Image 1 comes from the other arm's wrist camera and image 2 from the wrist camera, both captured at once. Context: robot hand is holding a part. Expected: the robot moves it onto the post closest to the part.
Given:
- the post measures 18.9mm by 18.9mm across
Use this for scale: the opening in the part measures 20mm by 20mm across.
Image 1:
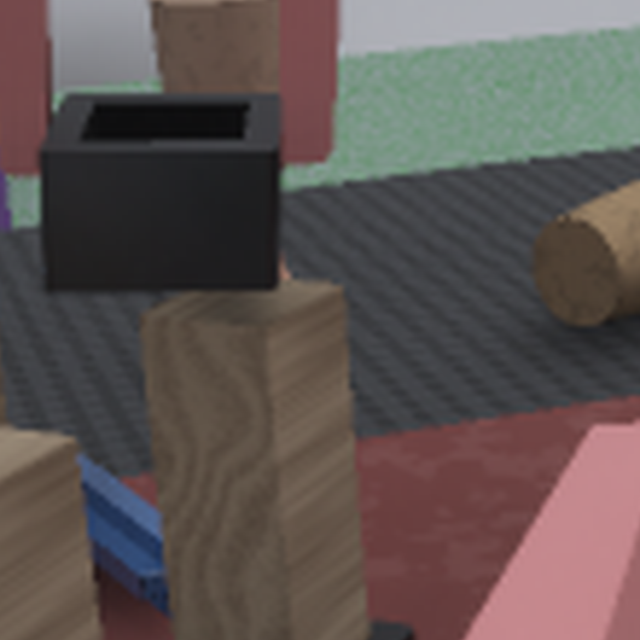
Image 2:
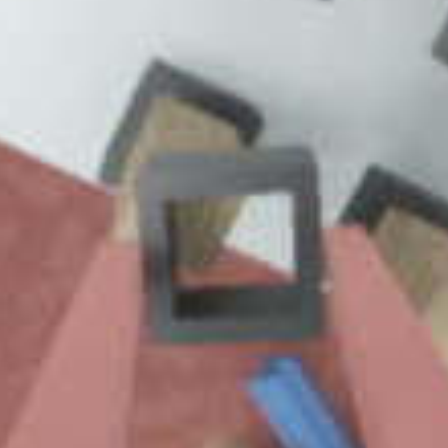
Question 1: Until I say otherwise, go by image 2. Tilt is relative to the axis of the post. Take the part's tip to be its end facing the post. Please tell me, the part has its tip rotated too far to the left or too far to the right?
Too far to the right.
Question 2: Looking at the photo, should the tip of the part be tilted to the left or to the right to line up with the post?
To the left.
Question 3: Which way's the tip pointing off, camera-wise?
Away from the camera.
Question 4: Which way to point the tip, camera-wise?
Toward the camera.
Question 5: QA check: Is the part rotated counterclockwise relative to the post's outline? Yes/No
Yes
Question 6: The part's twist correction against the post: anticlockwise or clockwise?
The twist correction is clockwise.
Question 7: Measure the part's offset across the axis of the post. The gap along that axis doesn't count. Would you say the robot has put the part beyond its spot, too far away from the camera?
Yes
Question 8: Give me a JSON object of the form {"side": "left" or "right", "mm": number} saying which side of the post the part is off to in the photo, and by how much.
{"side": "right", "mm": 9.1}
